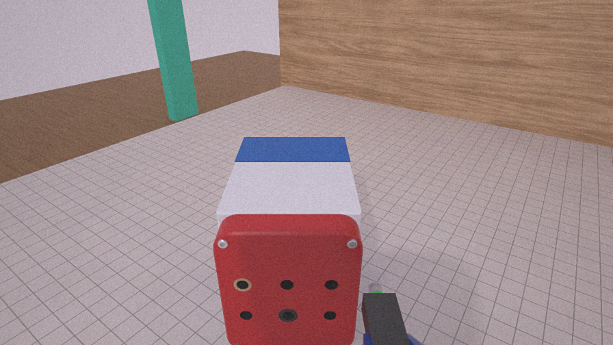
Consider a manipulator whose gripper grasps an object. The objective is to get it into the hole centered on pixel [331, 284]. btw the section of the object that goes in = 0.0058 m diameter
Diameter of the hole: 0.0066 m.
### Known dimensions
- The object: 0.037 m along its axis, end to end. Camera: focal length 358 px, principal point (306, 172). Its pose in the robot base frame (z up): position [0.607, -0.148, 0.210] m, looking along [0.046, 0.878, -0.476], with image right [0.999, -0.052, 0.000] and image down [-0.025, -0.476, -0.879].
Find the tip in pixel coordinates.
(374, 286)
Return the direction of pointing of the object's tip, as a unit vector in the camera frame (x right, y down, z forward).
[0.00, -0.48, 0.87]
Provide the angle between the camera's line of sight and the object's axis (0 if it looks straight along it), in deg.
47.5
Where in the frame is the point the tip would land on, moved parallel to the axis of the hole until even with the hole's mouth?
(371, 272)
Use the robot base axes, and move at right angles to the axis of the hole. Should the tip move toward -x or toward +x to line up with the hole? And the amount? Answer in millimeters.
18.9 mm -x
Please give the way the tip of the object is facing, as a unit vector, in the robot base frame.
[0.05, 1.00, 0.01]
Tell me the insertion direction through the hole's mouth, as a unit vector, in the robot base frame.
[0.05, 1.00, 0.00]
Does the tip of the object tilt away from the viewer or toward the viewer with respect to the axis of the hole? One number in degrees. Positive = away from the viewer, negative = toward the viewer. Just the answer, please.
-0.6
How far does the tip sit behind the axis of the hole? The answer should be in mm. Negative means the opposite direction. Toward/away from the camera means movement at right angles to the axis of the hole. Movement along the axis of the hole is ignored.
-4.6
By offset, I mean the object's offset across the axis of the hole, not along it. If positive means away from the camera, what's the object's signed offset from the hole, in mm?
-4.6 mm
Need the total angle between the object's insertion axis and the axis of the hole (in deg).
0.6
